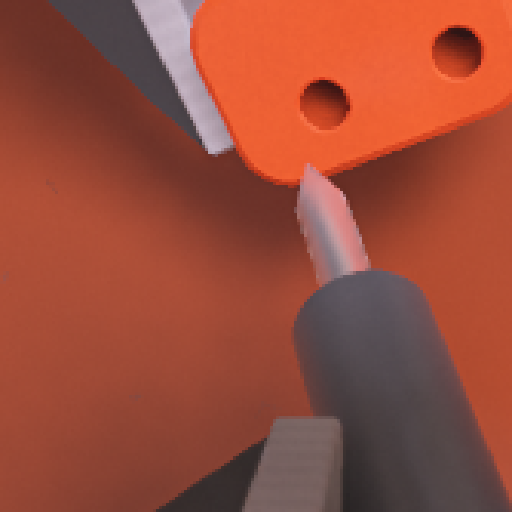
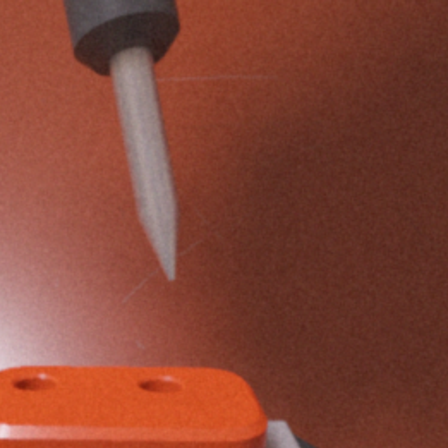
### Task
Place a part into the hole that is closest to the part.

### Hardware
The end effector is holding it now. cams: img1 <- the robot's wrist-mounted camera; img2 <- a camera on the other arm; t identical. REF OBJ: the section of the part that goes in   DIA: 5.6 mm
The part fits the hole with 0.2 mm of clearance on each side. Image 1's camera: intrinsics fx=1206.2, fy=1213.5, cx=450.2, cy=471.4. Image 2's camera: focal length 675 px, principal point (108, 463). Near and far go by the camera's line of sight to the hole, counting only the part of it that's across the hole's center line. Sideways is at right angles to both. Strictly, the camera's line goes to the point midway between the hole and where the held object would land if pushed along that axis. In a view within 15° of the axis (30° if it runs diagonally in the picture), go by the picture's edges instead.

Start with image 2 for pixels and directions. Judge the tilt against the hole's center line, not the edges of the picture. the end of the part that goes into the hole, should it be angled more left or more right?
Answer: left

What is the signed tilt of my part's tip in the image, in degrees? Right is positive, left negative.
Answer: 14°

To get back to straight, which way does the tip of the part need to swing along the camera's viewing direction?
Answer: Away from the camera

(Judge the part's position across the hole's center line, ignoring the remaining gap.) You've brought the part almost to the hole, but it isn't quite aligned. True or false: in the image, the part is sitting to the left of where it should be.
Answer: False

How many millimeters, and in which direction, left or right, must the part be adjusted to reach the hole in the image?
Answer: 0.8 mm, left

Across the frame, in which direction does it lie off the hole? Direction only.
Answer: right

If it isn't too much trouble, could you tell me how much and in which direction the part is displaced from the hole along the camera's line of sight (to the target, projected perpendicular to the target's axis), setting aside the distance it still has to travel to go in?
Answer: 2.7 mm away from the camera

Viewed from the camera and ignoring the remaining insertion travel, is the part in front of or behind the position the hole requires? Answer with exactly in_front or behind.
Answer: behind

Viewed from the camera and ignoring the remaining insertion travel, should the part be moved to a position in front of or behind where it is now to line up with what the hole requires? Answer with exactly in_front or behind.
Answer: in_front
